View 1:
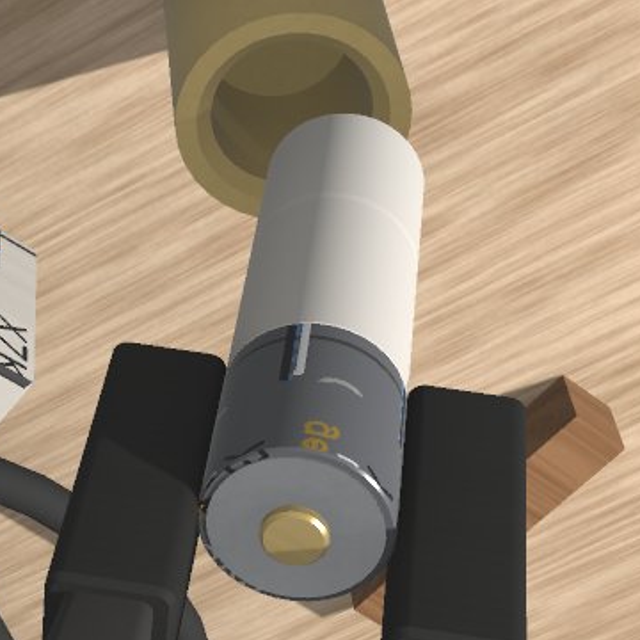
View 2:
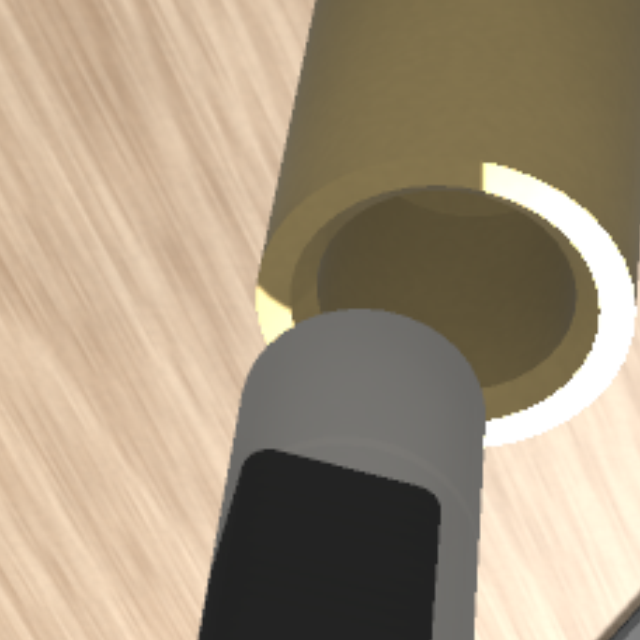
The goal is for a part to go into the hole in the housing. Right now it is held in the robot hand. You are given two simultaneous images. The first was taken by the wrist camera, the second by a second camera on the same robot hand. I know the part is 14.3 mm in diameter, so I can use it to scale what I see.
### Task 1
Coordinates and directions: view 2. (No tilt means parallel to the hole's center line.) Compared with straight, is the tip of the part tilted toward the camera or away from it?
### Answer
The tip is tilted 11° away from the camera.
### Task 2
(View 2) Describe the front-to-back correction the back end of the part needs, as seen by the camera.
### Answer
Leaning away from the camera
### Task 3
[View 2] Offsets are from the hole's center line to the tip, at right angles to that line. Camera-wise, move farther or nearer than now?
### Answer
Nearer
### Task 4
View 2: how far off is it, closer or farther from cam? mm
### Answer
farther, 4 mm
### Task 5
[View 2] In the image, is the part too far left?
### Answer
Yes
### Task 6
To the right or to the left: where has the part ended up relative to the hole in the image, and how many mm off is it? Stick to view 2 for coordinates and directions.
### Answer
To the left, 4 mm
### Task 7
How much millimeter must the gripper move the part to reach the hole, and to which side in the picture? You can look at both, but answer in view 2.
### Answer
4 mm to the right
